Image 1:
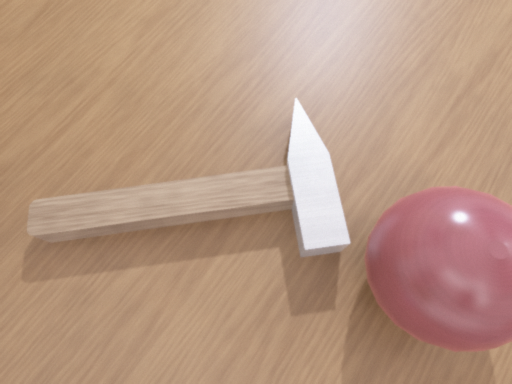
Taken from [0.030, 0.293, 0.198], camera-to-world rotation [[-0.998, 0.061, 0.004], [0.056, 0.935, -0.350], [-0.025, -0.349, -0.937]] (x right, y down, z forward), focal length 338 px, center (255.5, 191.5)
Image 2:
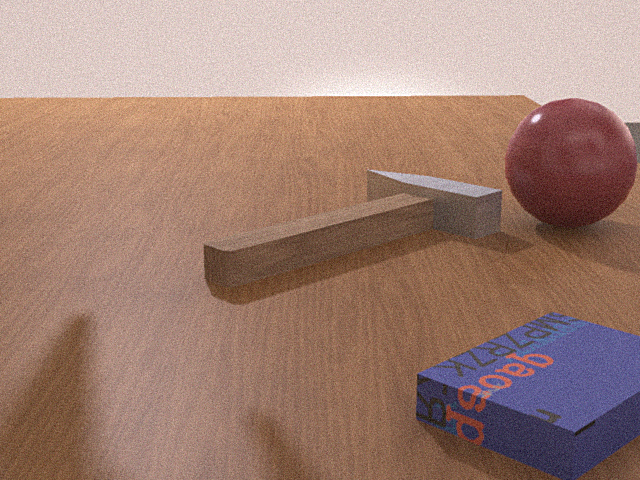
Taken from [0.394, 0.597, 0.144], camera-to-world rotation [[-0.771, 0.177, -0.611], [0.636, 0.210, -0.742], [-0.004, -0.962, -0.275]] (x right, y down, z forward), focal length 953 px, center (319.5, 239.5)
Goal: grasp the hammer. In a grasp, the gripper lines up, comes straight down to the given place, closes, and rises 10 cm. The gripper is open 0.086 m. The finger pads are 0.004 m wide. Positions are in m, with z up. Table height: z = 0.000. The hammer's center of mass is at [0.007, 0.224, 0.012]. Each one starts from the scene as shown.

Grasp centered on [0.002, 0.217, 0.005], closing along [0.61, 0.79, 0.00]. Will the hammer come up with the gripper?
Yes

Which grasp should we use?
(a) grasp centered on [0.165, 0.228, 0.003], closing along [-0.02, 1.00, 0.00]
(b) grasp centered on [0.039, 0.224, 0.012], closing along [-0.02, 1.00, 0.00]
(b)

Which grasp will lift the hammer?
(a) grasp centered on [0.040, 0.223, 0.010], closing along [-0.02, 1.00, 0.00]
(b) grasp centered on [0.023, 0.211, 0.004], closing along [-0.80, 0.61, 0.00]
(a)
